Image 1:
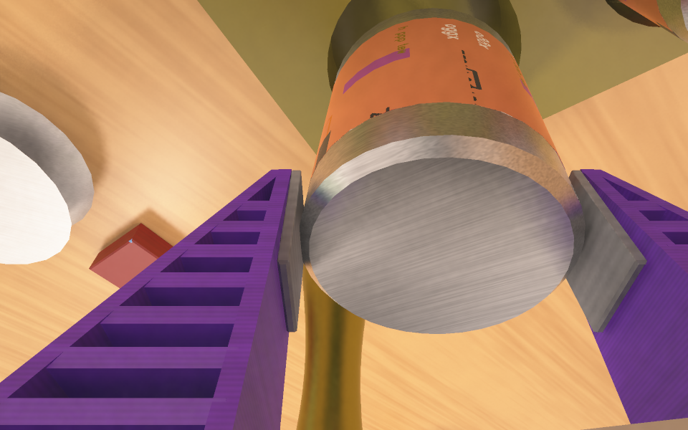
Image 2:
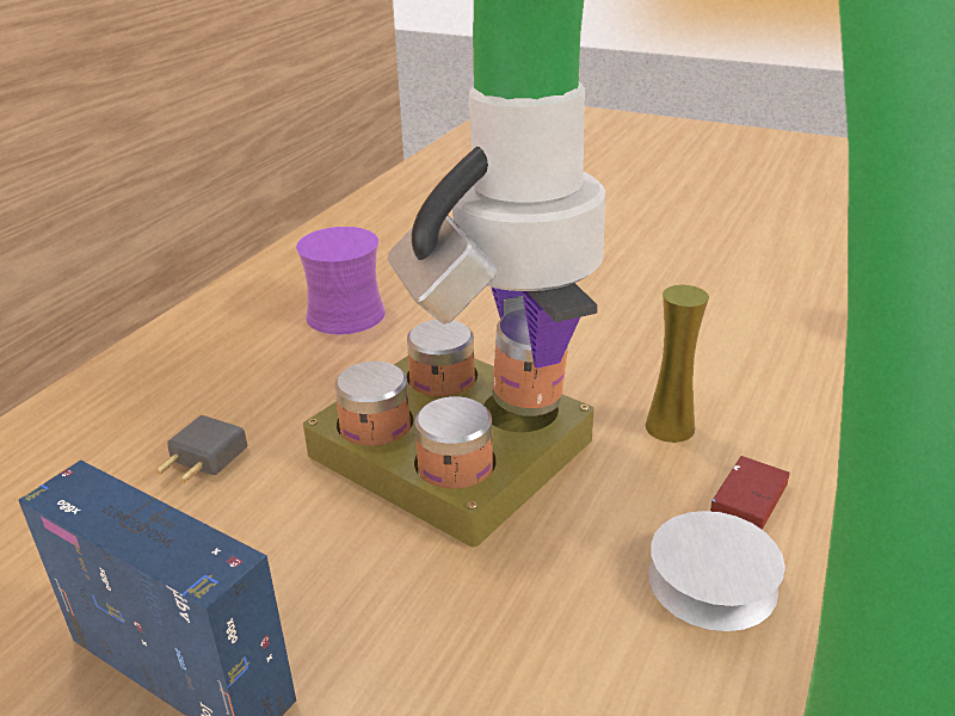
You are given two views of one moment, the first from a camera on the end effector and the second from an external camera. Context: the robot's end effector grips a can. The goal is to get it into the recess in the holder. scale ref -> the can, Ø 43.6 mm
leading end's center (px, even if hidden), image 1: (423, 100)
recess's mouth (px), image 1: (422, 67)
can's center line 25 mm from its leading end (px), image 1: (427, 160)
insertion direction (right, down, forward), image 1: [0.03, -0.65, 0.76]
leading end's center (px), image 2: (527, 396)
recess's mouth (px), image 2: (520, 409)
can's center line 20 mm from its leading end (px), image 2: (529, 370)
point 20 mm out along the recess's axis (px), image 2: (520, 383)
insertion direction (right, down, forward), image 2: [0.02, 0.84, 0.54]
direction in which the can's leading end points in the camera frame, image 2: [-0.04, 0.81, 0.58]
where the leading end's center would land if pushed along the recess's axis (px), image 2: (526, 408)
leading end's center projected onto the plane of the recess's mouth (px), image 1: (419, 84)
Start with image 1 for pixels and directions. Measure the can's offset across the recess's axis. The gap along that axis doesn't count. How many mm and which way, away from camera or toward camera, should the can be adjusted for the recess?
4 mm toward the camera.
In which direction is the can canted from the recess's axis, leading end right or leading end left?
right
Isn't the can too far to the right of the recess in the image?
No
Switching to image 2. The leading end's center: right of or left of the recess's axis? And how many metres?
0.004 m right
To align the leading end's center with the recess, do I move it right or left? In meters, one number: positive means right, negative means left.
-0.004
